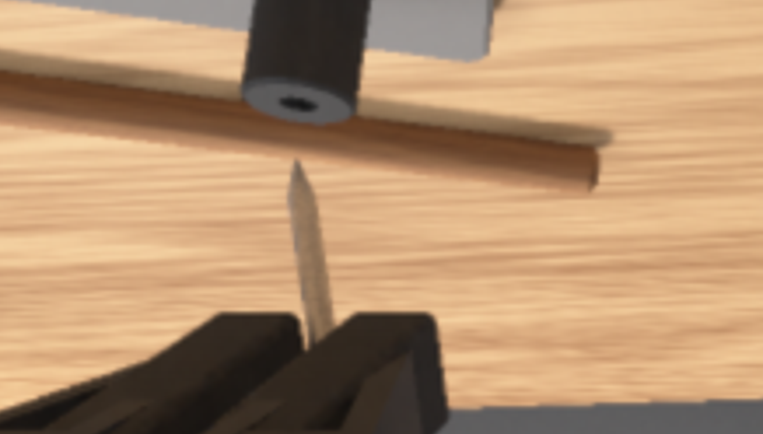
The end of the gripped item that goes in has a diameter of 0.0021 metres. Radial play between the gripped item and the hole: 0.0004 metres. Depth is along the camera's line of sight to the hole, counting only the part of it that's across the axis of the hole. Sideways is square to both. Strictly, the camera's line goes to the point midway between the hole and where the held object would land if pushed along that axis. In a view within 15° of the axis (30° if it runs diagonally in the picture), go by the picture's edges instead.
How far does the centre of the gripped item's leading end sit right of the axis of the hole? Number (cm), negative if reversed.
0.04
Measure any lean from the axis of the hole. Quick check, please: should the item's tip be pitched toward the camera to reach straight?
Yes
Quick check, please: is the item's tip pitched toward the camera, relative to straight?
No
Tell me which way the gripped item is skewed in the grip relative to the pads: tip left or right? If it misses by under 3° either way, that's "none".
Left
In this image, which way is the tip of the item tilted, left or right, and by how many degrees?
Left, 13.4 degrees
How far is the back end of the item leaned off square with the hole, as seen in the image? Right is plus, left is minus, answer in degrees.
13.4°
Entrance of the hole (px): (298, 104)
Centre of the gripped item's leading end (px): (296, 159)
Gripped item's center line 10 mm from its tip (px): (313, 275)
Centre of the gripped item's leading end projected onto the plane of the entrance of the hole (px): (303, 107)
